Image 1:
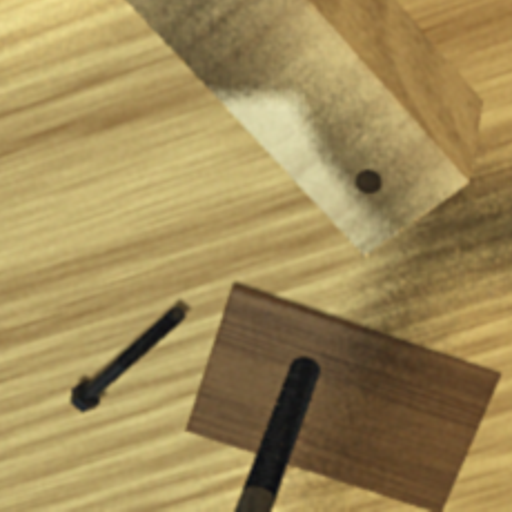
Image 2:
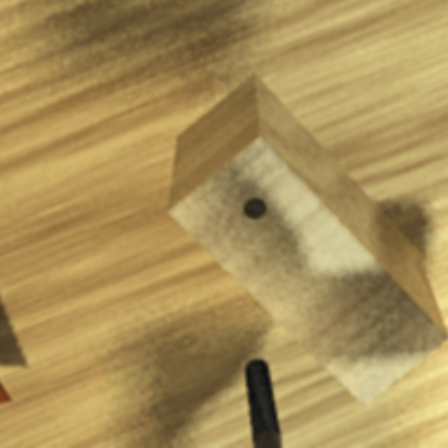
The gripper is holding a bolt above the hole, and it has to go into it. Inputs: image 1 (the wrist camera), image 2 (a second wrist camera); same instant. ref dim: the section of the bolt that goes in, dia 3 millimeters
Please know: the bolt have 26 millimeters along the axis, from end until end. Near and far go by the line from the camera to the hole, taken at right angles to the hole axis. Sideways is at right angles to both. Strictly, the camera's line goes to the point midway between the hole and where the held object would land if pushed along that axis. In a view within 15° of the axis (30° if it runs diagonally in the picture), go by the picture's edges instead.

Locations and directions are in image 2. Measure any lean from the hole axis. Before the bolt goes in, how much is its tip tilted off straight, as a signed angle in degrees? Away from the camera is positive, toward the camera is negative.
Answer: +8°
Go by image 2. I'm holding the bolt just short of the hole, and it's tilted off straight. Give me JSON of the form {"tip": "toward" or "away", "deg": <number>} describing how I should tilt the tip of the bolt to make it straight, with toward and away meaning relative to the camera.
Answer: {"tip": "toward", "deg": 8}
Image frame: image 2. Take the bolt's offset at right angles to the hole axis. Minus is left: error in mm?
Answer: -0.9 mm
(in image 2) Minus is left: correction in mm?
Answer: 0.9 mm
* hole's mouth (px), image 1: (368, 181)
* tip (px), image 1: (305, 367)
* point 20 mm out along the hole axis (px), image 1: (336, 263)
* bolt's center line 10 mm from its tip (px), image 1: (273, 454)
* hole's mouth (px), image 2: (255, 208)
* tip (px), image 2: (256, 370)
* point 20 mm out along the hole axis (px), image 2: (259, 281)
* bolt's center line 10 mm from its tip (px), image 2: (264, 418)
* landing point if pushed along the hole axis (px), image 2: (249, 209)
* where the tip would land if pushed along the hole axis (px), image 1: (374, 182)
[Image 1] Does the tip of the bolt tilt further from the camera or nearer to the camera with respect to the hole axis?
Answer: nearer
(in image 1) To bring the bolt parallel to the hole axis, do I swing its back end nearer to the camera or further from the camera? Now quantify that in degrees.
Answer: nearer, 8 deg
